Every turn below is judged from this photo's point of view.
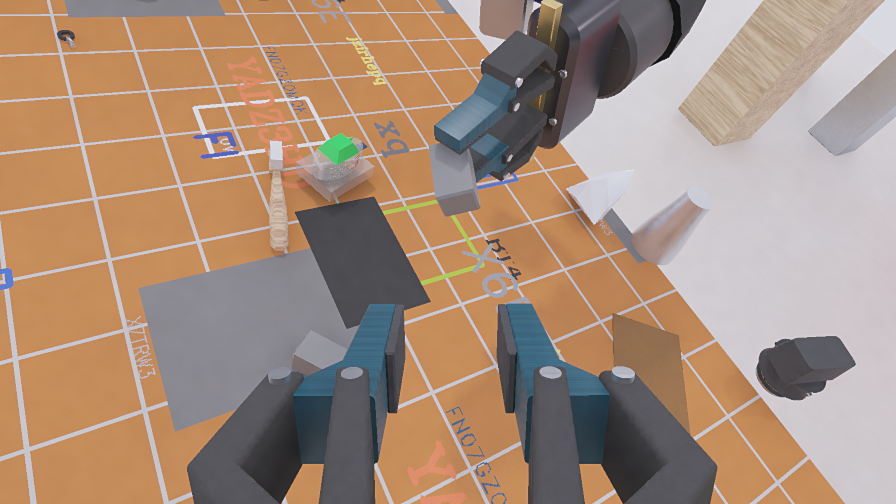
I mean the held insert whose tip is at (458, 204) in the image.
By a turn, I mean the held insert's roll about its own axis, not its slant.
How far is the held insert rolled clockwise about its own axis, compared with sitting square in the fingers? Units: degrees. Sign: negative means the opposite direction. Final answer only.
-14.7
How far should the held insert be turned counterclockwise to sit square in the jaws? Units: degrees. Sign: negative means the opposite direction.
-14.7
